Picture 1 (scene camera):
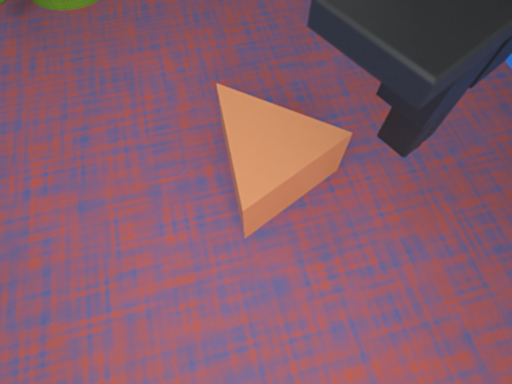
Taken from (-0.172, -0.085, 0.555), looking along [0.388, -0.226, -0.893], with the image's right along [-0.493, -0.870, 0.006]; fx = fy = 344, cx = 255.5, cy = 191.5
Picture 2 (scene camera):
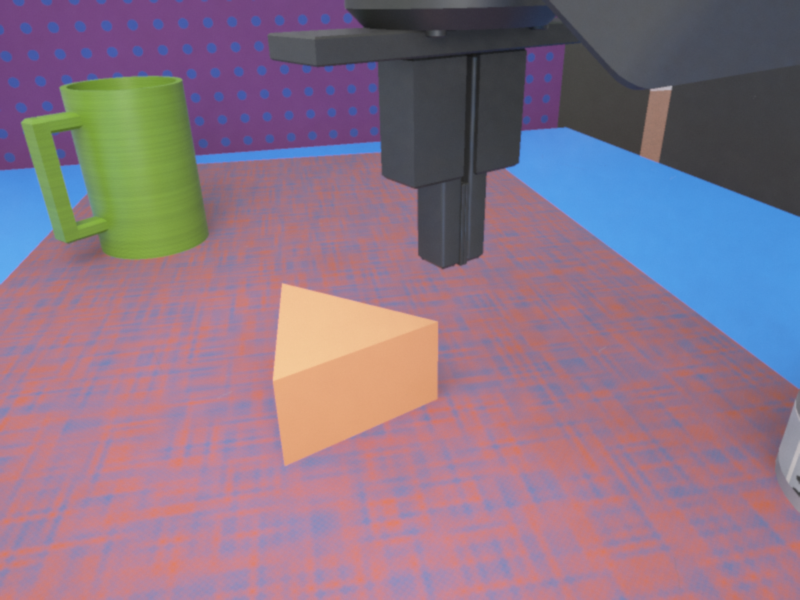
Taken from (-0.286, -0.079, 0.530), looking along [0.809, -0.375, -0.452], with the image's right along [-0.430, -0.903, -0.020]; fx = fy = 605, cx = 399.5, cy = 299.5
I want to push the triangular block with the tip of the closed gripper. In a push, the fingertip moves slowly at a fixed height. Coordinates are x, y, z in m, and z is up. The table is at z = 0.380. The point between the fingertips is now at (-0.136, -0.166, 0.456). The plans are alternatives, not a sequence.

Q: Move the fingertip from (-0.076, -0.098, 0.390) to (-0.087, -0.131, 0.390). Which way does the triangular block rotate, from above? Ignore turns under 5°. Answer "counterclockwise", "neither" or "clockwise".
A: neither

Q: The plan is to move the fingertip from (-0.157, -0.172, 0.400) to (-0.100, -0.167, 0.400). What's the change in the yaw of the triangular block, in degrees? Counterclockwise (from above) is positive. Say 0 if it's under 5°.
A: 18

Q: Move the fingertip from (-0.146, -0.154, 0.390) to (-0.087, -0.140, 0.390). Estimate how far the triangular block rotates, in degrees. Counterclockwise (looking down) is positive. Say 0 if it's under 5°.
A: 0

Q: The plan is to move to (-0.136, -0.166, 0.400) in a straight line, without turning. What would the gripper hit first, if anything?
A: Nothing

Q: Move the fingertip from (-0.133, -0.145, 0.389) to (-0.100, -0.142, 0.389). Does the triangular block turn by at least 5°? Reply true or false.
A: false

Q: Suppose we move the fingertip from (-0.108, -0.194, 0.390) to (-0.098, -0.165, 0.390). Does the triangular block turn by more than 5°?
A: Yes

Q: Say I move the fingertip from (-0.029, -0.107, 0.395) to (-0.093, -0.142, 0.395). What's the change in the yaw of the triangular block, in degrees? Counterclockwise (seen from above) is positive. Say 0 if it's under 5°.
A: -31

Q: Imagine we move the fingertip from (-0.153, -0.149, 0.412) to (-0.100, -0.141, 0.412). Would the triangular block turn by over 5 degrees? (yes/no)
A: no

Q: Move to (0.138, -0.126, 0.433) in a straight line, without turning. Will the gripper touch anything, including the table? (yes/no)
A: yes
